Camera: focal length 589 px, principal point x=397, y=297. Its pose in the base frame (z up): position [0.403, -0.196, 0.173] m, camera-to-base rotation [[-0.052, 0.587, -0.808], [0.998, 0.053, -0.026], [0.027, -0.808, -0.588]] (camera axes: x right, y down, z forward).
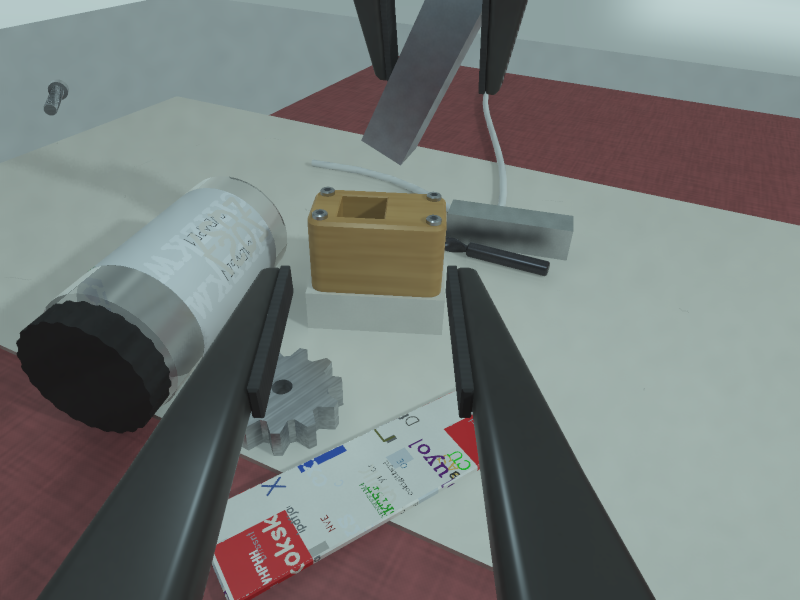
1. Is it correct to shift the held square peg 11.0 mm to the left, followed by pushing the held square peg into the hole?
Not yet. Tilt the held square peg's tail end 22° to the left and 10° away from the viewer, pivoting on its bottom. Turn it 17° anticlockwise, as seen from its tail end. Then make that move, and push it straight in.

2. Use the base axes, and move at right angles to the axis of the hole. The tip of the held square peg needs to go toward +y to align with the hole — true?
no

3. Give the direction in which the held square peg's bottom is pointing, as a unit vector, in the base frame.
[-0.13, -0.39, -0.91]

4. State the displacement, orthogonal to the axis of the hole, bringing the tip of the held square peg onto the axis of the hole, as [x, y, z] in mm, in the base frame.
[0.6, -11.0, 0.0]

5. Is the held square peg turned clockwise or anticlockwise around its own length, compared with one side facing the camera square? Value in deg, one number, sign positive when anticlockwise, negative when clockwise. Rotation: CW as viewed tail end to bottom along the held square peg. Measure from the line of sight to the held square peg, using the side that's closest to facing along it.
-9
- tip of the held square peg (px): x=389, y=144
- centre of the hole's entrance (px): x=362, y=206
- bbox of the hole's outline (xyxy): [336, 194, 387, 218]
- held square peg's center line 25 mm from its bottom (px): x=415, y=91
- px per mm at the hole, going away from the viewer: 1.1
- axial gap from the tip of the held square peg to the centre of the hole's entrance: 28.0 mm
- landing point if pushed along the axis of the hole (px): x=387, y=206
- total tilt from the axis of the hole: 24°
